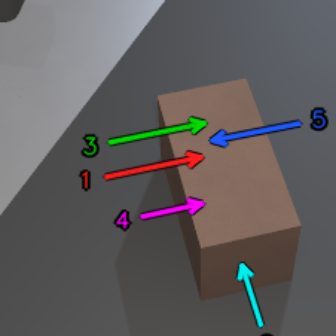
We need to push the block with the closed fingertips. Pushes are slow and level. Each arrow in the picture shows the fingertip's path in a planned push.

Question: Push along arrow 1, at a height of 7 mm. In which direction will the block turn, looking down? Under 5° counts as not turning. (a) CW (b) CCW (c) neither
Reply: a
